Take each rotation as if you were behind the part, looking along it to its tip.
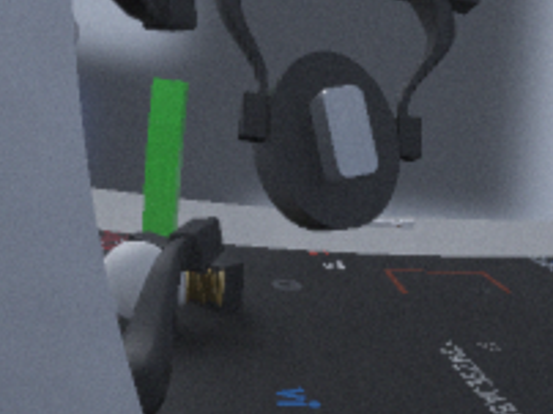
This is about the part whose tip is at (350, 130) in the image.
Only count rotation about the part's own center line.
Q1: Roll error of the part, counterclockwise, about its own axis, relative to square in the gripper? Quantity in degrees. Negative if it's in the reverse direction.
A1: -17

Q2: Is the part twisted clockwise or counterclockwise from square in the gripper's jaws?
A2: Clockwise
